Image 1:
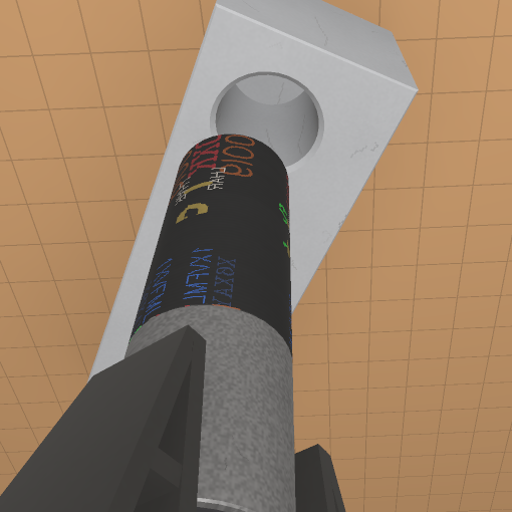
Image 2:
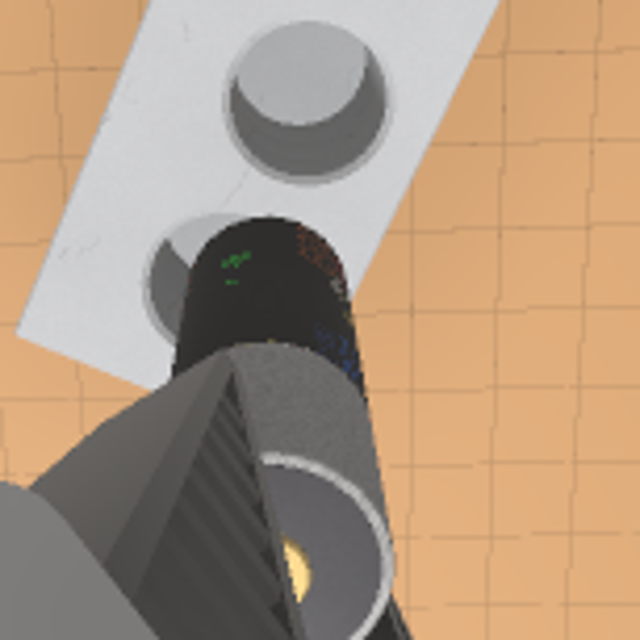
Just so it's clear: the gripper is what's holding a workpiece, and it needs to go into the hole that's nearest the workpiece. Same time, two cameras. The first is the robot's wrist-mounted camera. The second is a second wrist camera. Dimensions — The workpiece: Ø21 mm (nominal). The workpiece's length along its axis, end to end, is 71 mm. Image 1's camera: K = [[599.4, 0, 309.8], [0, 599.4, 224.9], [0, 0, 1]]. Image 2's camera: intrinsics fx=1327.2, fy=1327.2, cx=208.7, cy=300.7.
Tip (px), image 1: (233,183)
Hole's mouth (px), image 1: (267,127)
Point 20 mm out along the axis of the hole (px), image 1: (263,175)
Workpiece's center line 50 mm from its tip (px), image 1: (206,393)
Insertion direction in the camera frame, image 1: [-0.03, -0.57, 0.82]
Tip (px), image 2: (267,292)
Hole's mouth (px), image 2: (223,287)
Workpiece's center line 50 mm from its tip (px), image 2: (266,461)
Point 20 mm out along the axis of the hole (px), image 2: (220,336)
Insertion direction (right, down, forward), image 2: [0.03, -0.33, 0.94]
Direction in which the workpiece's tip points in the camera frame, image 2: [0.04, -0.33, 0.94]
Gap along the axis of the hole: 15.2 mm
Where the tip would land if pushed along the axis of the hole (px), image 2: (266,257)
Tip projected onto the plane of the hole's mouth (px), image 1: (239,146)
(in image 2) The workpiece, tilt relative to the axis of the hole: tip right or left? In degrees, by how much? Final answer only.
Right, 1°
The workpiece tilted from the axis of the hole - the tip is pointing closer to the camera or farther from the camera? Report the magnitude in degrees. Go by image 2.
0°
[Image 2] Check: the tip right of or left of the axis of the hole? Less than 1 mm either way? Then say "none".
Right
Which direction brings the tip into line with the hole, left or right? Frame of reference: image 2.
Left
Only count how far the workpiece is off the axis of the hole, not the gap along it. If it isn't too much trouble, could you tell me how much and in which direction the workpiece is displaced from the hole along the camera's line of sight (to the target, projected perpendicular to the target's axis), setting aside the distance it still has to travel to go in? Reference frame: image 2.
4.5 mm toward the camera
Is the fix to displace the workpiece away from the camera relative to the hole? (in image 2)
Yes
